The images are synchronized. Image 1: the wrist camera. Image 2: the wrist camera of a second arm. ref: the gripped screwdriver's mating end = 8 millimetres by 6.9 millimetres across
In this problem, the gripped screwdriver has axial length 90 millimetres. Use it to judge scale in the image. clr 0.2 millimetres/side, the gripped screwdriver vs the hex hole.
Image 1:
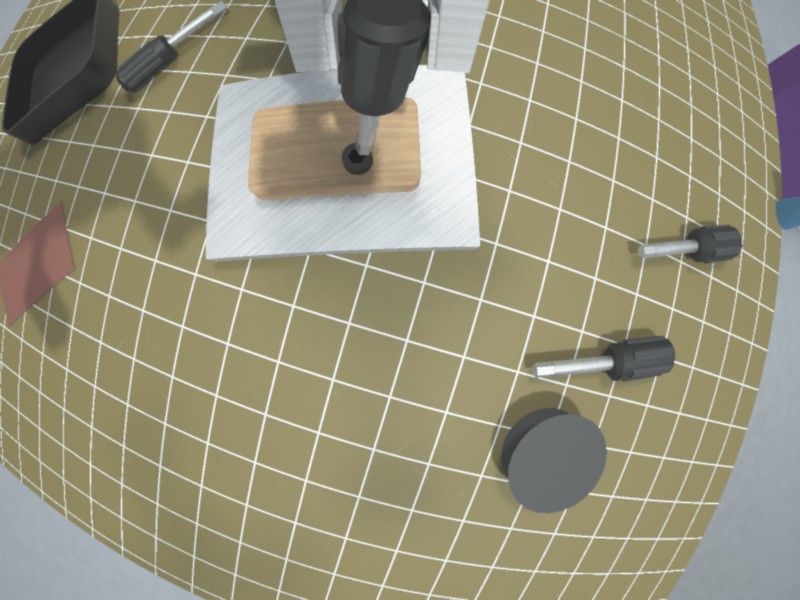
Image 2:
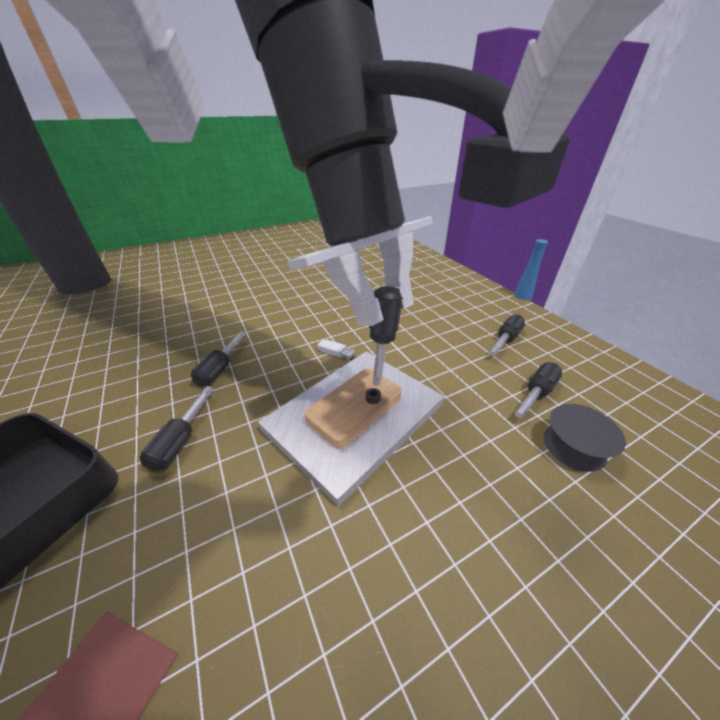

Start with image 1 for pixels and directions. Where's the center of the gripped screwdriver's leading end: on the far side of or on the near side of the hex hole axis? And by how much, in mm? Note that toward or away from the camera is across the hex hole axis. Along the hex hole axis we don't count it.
1.0 mm to the near side

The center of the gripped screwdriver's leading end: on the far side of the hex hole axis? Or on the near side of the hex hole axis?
near side

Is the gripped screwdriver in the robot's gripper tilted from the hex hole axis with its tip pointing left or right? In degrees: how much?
8 degrees left

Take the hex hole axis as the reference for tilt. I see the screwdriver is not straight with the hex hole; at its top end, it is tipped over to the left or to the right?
It is tipped to the right.
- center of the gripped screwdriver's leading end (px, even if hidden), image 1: [364, 148]
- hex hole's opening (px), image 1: [356, 156]
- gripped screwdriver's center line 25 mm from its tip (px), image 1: [368, 122]
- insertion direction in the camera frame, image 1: [-0.01, 0.02, 1.00]
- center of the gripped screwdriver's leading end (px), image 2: [376, 384]
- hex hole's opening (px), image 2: [373, 393]
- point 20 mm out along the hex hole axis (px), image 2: [373, 377]
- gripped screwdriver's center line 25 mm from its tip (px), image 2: [379, 361]
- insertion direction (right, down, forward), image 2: [0.00, 0.77, 0.64]
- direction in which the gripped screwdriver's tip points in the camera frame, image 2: [-0.08, 0.83, 0.55]
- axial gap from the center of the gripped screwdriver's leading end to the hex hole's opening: 9.0 mm
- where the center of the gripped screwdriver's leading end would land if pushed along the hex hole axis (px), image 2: [376, 391]
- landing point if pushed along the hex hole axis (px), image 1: [365, 155]
